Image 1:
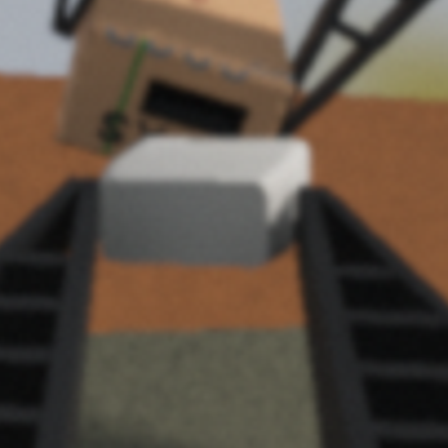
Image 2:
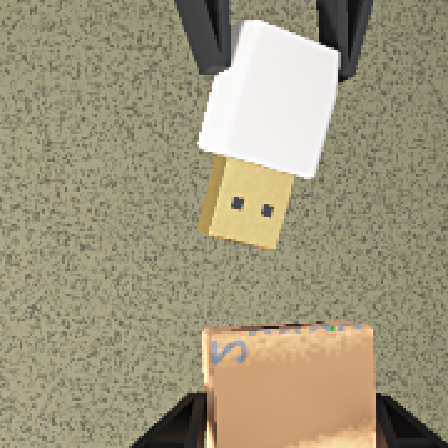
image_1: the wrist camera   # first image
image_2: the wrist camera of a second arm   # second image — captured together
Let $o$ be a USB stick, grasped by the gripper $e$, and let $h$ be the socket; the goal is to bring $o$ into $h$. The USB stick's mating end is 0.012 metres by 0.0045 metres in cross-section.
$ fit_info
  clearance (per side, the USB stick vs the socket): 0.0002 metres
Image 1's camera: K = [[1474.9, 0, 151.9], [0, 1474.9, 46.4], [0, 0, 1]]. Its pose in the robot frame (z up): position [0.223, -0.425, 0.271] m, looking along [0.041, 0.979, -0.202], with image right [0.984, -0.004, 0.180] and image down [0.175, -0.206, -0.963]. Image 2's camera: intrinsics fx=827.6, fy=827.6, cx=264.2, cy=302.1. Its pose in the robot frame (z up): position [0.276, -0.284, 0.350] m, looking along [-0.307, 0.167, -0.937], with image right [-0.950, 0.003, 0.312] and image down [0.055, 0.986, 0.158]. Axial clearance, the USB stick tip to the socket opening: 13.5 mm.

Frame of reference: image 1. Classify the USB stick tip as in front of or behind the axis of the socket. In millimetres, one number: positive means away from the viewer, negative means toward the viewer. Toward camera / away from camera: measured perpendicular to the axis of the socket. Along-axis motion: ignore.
1
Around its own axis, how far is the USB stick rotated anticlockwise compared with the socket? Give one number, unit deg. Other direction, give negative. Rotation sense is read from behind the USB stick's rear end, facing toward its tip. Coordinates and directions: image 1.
21.5
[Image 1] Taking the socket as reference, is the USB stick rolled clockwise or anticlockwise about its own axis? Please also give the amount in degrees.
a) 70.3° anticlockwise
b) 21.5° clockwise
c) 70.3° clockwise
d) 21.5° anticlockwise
d
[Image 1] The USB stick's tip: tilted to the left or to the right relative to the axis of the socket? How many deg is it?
11.7° right
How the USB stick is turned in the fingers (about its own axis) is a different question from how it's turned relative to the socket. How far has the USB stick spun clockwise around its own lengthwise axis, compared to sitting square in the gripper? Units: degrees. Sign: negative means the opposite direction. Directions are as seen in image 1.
-3.8
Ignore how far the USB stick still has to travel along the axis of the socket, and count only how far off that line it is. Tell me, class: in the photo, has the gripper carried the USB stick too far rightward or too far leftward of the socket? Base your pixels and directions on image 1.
It has carried it too far rightward.
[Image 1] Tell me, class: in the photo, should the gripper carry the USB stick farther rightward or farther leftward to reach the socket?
It should carry it farther leftward.
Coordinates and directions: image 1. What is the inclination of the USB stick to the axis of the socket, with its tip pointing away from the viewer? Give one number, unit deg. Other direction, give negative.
14.1
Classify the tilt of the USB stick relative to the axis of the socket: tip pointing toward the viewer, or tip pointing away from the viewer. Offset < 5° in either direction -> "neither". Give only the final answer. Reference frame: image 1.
away
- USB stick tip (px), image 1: (245, 159)
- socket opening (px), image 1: (194, 110)
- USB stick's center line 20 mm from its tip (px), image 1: (207, 197)
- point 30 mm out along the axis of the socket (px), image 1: (196, 226)
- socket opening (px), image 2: (271, 327)
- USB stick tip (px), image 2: (236, 241)
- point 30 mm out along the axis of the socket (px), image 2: (263, 133)
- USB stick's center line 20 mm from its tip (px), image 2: (269, 111)
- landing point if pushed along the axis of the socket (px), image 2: (240, 329)
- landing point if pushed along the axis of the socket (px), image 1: (240, 112)
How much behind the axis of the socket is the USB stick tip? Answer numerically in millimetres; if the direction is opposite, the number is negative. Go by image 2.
-2
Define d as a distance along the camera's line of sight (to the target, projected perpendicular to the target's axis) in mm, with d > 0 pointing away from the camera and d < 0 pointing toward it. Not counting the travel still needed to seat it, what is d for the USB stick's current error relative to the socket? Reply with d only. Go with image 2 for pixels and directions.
-2
